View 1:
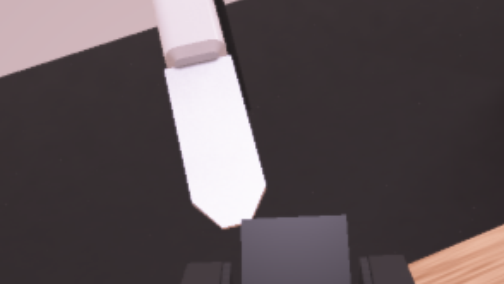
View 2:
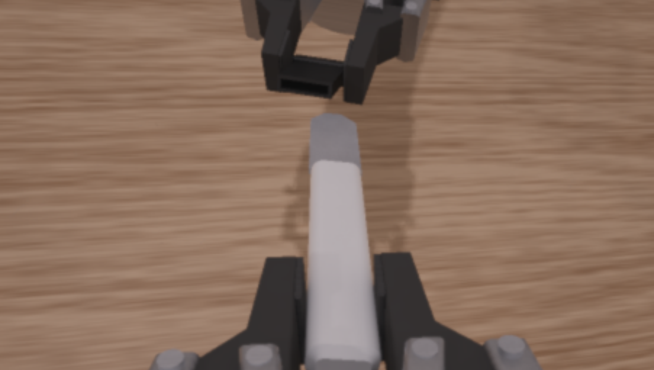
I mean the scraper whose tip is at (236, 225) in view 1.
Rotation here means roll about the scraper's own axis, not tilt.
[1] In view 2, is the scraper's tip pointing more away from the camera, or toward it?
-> away

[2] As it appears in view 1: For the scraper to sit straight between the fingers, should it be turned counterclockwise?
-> no

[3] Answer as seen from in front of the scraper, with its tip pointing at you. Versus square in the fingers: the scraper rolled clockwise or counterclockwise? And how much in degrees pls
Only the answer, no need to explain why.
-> 8° counterclockwise

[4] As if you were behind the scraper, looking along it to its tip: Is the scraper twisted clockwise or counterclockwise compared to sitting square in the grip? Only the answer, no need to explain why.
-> clockwise

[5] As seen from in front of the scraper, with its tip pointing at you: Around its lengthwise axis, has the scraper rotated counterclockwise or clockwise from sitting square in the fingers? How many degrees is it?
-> 8° counterclockwise
